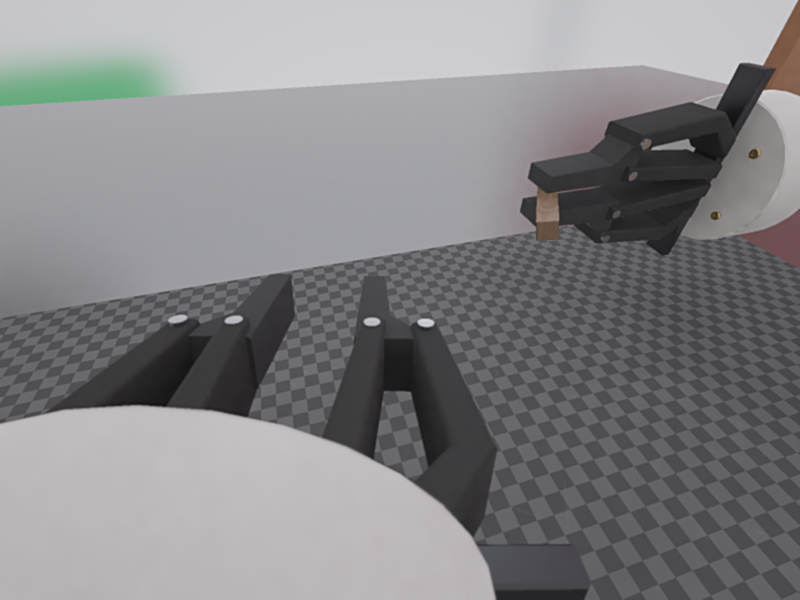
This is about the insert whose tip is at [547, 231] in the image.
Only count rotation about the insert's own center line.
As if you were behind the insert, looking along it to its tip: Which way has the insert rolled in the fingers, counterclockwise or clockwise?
clockwise
